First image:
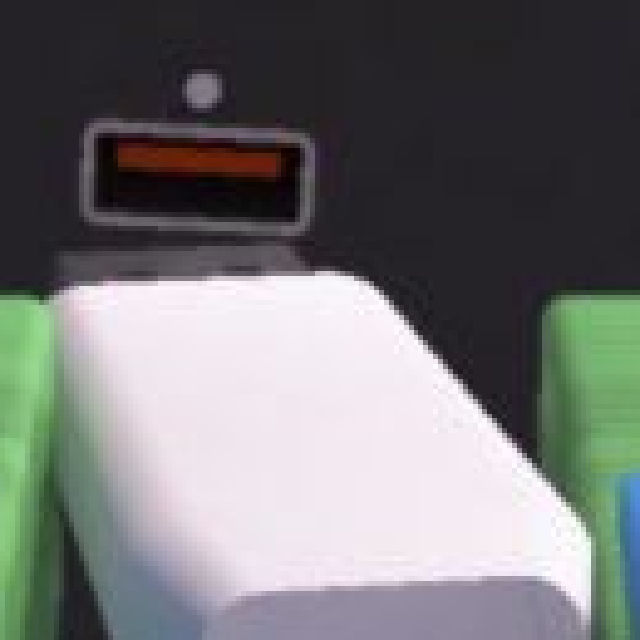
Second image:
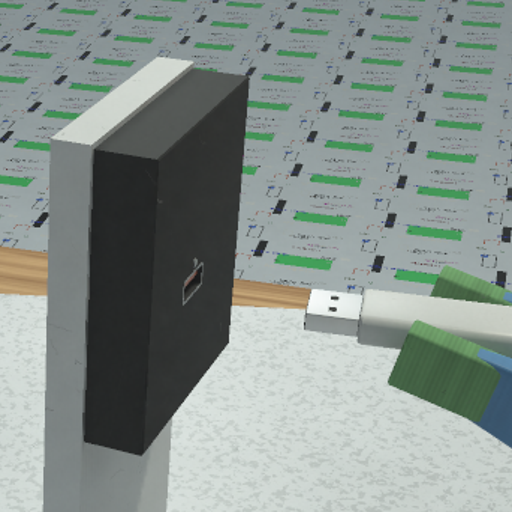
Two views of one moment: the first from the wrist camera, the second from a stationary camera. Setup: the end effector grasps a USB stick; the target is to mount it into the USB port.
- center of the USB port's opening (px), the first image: (197, 178)
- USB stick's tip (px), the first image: (171, 291)
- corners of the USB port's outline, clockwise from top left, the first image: (94, 130), (305, 143), (300, 225), (90, 213)
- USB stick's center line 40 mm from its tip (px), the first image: (326, 550)
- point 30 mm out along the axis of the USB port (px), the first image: (187, 294)
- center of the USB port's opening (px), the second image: (192, 283)
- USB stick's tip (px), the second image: (307, 309)
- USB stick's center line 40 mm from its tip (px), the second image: (490, 332)
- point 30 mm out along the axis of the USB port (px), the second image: (318, 307)
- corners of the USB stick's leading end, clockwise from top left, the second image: (311, 288), (309, 305), (303, 330), (305, 313)
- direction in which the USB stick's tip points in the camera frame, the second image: [-0.95, -0.13, 0.28]
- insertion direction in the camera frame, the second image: [-0.89, -0.20, 0.41]
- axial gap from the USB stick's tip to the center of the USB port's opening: 27.7 mm
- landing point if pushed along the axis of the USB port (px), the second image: (191, 286)
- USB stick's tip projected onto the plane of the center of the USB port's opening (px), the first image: (183, 184)
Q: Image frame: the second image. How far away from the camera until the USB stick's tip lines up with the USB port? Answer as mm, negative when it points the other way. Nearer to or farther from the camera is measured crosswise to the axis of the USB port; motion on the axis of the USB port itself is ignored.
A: 0.5
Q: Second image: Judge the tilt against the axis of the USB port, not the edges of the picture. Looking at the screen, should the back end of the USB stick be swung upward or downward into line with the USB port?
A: downward
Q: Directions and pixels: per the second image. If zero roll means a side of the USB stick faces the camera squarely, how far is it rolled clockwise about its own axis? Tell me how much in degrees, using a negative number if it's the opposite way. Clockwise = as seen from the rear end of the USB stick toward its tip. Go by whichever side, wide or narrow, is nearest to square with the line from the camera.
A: -29
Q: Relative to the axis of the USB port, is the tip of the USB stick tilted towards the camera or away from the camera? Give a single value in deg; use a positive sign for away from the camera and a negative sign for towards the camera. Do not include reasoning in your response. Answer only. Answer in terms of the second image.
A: -9
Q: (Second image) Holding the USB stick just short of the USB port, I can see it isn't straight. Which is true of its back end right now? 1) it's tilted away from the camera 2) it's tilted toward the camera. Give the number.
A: 1
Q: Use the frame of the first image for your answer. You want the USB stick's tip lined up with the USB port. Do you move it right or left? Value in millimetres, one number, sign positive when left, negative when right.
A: -0.8
